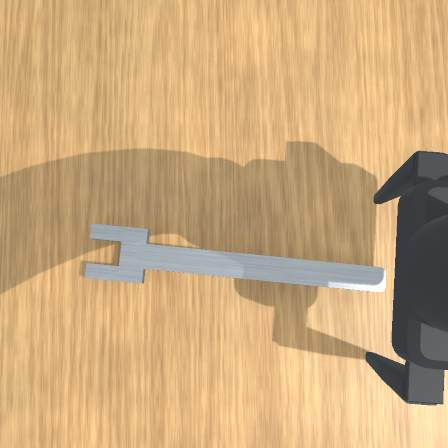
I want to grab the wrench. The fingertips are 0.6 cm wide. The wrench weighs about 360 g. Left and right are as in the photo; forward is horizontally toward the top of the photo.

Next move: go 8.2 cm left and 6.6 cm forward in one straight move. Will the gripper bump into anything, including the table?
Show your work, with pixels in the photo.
Path of the gripper's tip: [373, 276] to [259, 186]
Height above the table: 0.4 cm to 0.4 cm
After 7.9 cm, a finger hits the wrench at [287, 282].
Answer: Yes
